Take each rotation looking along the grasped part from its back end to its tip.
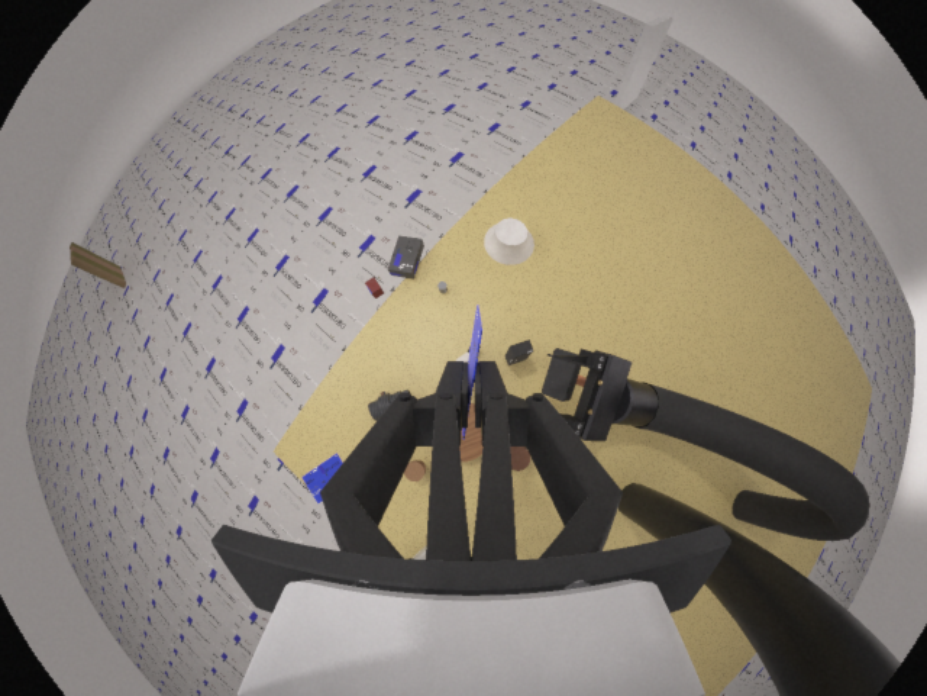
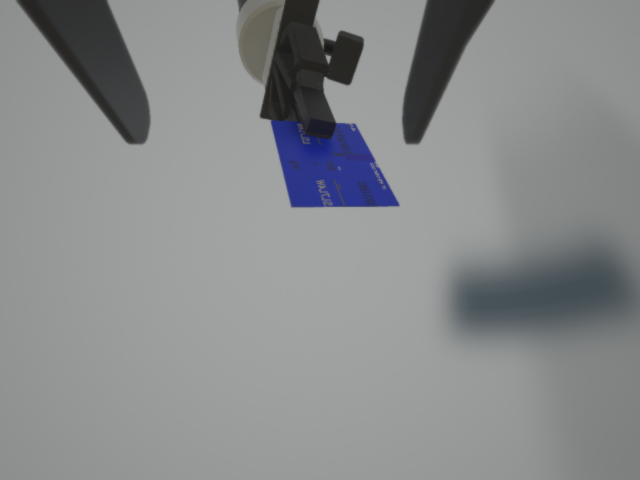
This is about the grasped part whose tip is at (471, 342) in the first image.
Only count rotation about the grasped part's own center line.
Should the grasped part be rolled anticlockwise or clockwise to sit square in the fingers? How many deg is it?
Anticlockwise, 9°
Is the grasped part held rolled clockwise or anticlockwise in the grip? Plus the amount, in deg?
Clockwise, 9°
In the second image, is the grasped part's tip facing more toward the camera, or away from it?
Toward
